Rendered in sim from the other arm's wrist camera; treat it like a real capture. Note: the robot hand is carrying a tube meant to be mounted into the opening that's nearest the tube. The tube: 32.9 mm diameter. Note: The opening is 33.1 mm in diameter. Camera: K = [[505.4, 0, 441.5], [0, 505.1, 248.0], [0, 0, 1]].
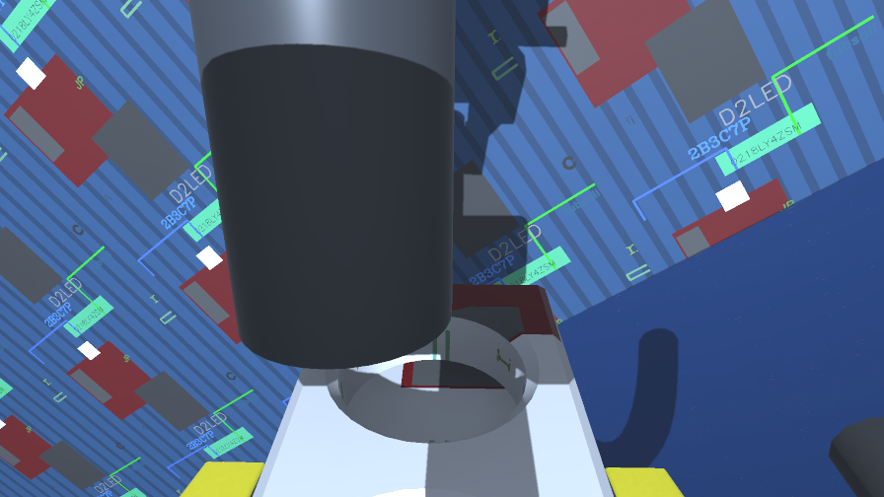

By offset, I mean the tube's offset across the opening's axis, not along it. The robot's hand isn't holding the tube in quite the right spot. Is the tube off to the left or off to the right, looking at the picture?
It's off to the left.

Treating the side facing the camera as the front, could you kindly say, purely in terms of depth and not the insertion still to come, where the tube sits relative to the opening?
In front of it

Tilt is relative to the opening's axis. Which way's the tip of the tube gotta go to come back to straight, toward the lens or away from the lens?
Away
